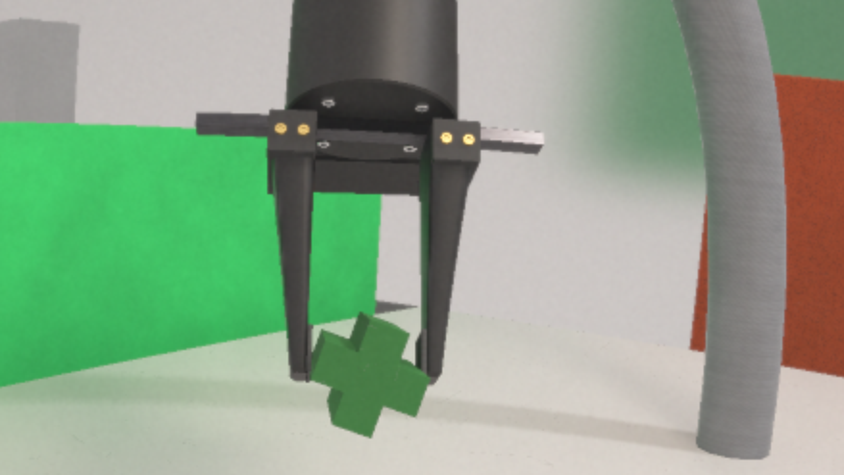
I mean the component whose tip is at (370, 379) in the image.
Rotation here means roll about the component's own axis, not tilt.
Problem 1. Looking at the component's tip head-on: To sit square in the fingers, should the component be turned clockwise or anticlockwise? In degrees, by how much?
Anticlockwise, 18°
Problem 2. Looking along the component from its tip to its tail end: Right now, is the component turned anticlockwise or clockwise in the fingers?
Clockwise
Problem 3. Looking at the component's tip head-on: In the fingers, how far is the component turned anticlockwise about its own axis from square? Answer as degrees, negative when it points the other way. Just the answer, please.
-18
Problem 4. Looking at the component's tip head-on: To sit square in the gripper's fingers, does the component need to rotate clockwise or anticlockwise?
Anticlockwise
